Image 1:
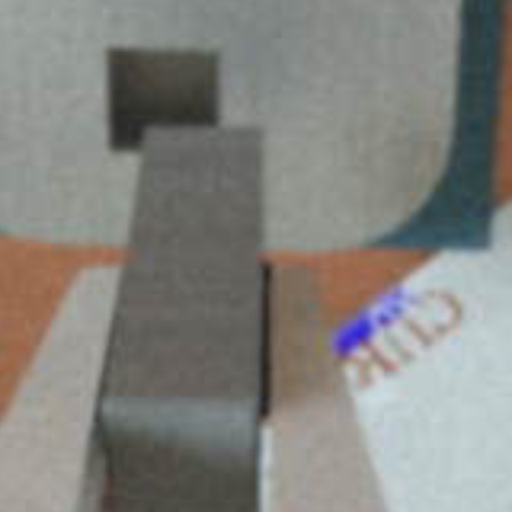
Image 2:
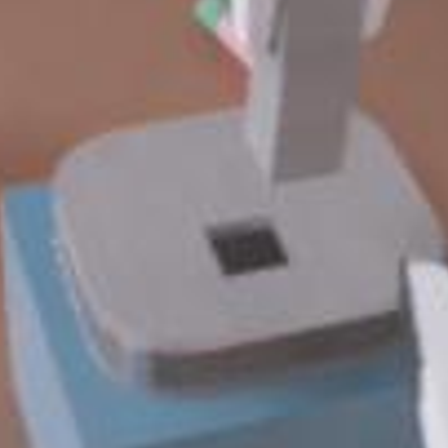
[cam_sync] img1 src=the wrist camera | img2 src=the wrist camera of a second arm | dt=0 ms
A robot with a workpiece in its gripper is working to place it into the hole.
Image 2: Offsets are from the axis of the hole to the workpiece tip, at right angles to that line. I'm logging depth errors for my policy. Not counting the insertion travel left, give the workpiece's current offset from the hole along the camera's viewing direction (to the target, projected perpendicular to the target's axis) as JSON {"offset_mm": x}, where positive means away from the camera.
{"offset_mm": 1.3}
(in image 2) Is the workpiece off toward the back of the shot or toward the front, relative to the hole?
Toward the back
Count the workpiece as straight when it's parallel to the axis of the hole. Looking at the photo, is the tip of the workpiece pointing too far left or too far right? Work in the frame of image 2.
It's pointing too far left.
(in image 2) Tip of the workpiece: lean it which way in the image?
Right
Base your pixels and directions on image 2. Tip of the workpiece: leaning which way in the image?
Left
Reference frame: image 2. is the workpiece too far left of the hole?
no
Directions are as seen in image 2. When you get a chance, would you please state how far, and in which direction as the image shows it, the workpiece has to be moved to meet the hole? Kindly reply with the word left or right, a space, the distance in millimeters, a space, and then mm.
left 5.7 mm
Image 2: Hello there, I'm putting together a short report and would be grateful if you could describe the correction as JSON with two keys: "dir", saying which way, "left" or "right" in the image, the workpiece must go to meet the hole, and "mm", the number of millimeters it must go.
{"dir": "left", "mm": 5.7}
